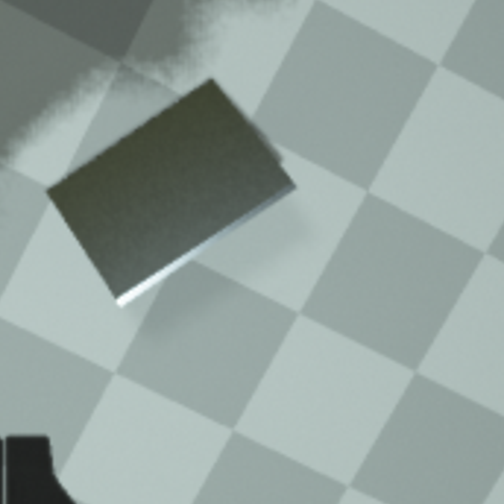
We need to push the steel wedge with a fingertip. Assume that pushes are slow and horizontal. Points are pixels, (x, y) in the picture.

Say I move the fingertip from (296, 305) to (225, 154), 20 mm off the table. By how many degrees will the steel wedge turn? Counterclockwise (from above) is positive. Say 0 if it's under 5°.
41
